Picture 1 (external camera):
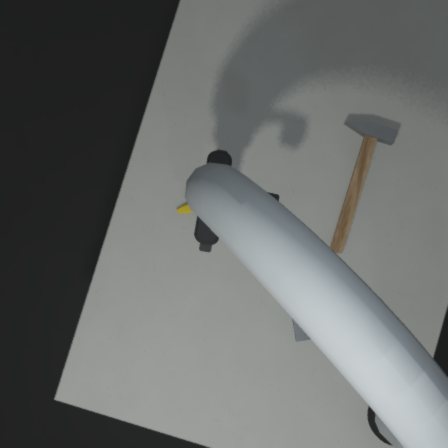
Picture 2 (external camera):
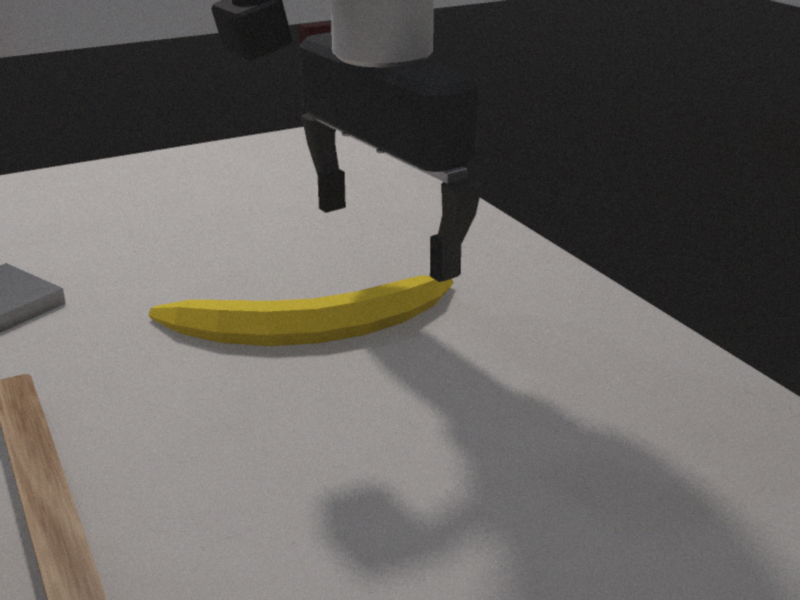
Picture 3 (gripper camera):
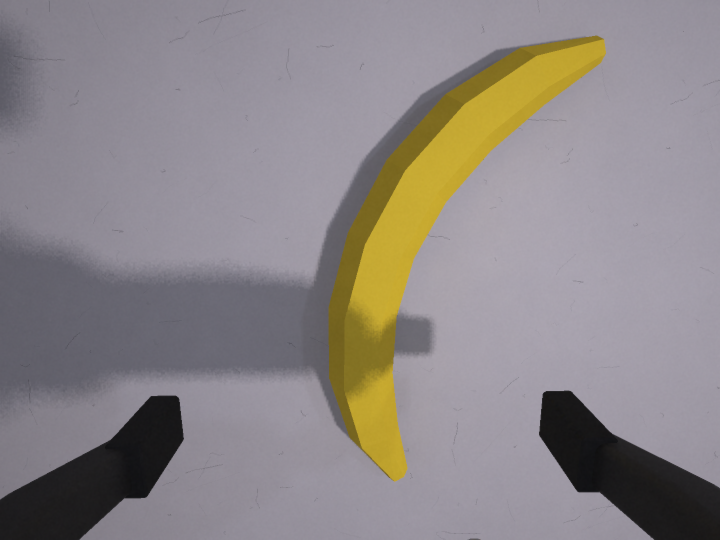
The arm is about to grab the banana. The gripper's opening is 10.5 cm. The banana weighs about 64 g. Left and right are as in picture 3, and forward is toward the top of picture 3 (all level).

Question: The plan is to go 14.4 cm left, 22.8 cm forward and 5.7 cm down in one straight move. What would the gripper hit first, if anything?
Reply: The hammer
